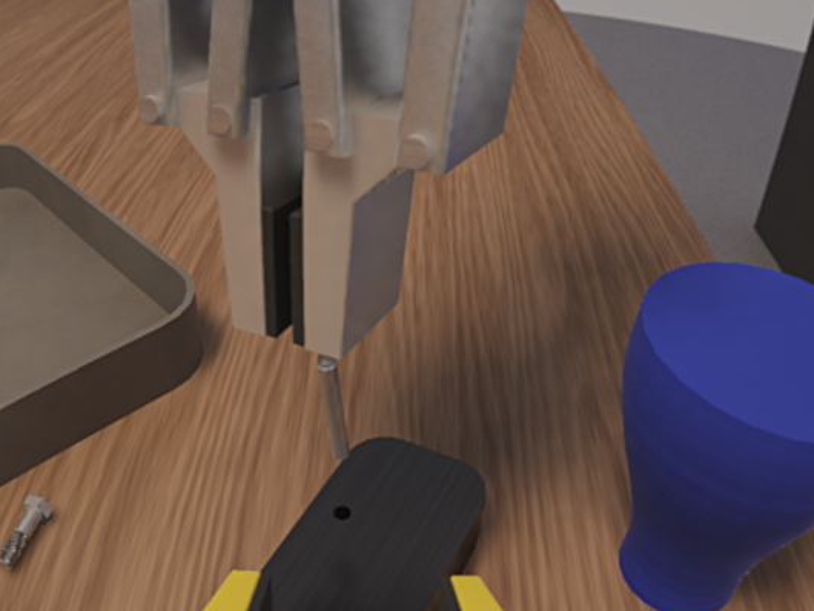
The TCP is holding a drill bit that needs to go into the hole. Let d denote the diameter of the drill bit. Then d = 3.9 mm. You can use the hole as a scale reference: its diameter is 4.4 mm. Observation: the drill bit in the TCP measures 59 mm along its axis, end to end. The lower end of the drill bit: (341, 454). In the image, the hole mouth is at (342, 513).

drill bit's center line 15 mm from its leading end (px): (333, 404)
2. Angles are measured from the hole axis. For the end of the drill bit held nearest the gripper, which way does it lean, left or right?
left
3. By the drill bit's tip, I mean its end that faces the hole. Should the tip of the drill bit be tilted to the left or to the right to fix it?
The tip should be tilted to the left.
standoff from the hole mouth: 20.9 mm
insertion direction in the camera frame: [-0.09, 0.75, 0.65]
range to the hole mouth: 18.7 cm
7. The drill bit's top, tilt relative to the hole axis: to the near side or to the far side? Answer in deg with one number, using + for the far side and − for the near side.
-1
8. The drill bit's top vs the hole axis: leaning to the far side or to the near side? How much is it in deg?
near side, 1°
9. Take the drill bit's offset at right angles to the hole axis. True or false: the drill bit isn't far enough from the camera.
True
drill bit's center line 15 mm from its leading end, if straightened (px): (340, 403)
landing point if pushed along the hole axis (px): (342, 515)
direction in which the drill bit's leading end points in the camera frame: [0.01, 0.74, 0.67]
